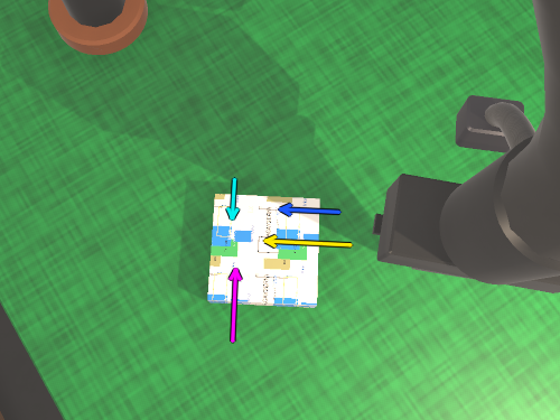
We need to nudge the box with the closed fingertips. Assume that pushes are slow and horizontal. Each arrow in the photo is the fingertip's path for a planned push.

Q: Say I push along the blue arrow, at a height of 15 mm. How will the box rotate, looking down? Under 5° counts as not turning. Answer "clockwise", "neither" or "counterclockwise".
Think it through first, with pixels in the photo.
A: The push goes from [339, 212] to [281, 209].
In the photo, it goes mostly left.
The center of mass is at [264, 250].
The push's line passes above the center of mass.
Pushing left, above the center of mass, turns it counterclockwise.
Answer: counterclockwise
